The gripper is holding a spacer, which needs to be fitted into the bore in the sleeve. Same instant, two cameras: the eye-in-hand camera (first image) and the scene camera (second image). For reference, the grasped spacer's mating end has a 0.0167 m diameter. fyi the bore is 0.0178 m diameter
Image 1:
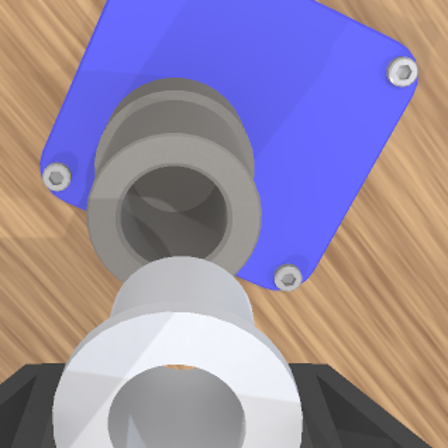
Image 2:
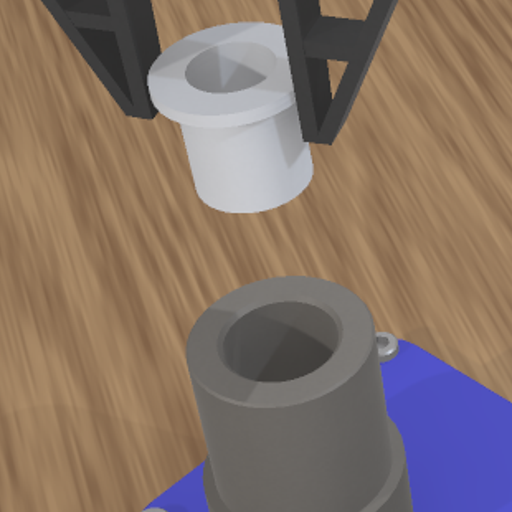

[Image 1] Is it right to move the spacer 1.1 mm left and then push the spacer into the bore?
Yes. It's already straight, so go ahead.
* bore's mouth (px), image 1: (174, 219)
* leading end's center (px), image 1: (182, 322)
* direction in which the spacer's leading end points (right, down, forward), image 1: [0.03, -0.24, 0.97]
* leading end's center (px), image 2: (254, 176)
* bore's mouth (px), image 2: (280, 337)
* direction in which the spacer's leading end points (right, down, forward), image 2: [0.08, 0.79, 0.61]
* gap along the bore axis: 32.2 mm
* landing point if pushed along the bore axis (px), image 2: (285, 340)
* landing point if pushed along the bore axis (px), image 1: (180, 222)
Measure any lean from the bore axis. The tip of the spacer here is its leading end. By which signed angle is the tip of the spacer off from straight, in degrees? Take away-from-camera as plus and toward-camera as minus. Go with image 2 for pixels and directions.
-2°
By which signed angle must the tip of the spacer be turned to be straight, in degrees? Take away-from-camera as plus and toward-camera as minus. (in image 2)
+2°
